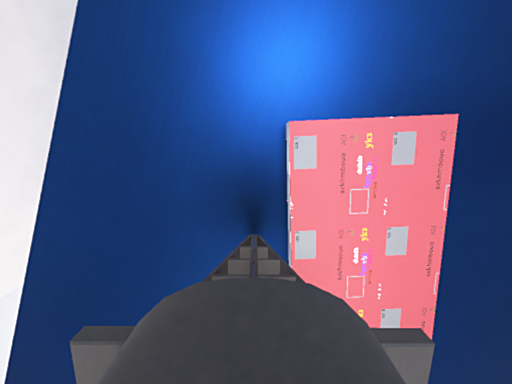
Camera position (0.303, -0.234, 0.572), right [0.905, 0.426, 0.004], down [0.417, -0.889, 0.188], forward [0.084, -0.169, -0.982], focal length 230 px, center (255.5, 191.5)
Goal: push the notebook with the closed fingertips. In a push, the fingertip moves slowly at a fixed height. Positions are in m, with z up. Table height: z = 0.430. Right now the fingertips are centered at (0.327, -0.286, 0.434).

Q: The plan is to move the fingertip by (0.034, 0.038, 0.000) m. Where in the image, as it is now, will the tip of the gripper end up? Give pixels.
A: (330, 209)

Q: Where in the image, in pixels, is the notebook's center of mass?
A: (362, 237)

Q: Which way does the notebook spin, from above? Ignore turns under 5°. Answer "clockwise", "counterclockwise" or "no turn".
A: clockwise

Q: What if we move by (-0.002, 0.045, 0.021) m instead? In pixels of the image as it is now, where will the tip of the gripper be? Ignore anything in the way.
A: (288, 179)

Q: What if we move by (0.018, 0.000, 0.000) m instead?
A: (279, 250)
